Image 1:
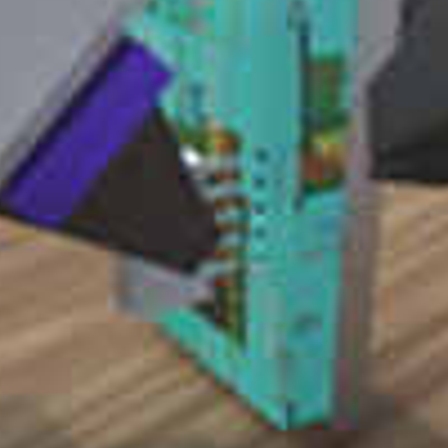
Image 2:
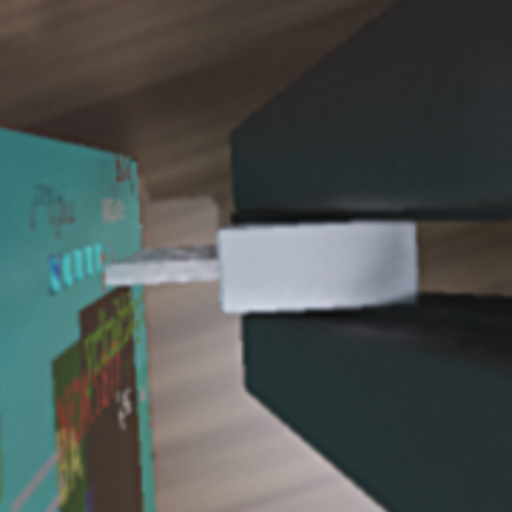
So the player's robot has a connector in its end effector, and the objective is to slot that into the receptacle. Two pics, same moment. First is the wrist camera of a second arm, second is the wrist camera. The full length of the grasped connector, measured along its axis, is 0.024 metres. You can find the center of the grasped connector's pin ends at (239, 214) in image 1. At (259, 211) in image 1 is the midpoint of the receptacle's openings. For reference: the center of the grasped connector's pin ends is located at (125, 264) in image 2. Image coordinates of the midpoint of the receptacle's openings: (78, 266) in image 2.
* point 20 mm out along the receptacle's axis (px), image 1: (163, 235)
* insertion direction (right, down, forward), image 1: [0.77, -0.29, 0.56]
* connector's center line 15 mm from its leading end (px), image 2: (294, 255)
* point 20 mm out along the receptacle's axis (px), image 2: (301, 254)
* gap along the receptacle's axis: 4.3 mm
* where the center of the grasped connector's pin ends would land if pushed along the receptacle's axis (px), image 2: (77, 267)
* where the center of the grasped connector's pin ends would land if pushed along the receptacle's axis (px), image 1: (259, 209)
